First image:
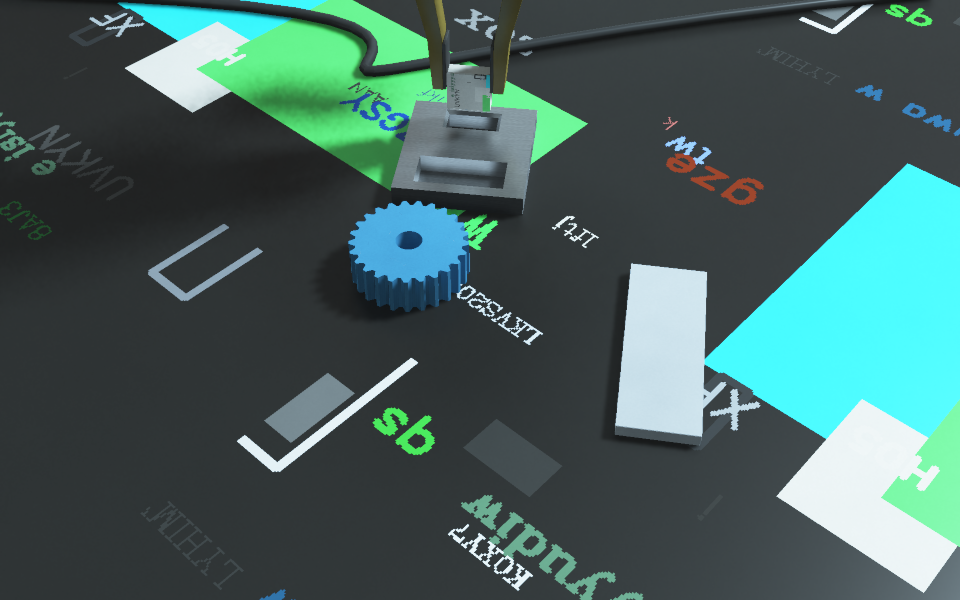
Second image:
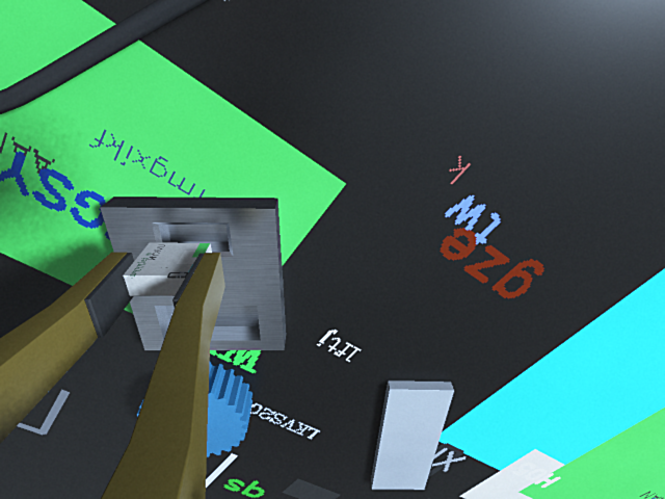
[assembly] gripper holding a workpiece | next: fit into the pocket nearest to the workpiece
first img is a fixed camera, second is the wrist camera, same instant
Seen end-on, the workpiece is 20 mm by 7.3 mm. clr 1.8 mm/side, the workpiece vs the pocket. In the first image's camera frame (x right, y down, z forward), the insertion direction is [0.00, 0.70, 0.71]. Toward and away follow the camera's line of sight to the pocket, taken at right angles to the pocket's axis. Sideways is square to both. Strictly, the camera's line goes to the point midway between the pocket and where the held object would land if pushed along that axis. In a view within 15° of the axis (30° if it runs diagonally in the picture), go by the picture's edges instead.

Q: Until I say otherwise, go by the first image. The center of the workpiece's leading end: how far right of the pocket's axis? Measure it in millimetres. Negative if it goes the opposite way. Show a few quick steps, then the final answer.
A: Leading end at (469, 106), pocket at (472, 120)
Gap along the axis ≈ 8.1 mm
Pushed straight in, it lands at (469, 120)
Its miss has a component of 2.8 px left
Scale that way ≈ 2.12 px/mm
Offset = 2.8 / 2.12 = 1.3 mm
=> -1.3
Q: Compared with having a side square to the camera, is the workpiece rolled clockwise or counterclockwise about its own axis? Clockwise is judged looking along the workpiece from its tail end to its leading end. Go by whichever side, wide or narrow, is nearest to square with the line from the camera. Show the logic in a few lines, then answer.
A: Across its leading end, its midline runs from (449, 104) to (489, 107)
Square to the camera, that would run from (449, 106) to (489, 106)
So it's rolled about 8° clockwise
=> Clockwise
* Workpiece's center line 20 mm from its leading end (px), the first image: (469, 69)
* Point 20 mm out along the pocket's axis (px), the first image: (472, 85)
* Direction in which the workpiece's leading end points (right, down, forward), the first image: [-0.01, 0.70, 0.71]
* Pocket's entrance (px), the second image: (193, 240)
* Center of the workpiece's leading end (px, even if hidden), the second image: (182, 251)
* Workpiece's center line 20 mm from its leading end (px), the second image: (160, 286)
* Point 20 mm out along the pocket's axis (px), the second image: (174, 271)
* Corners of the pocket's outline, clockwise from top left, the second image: (156, 226), (225, 226), (228, 253), (163, 253)
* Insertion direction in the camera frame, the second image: [-0.02, -0.50, 0.86]
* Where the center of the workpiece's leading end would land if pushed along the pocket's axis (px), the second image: (189, 240)
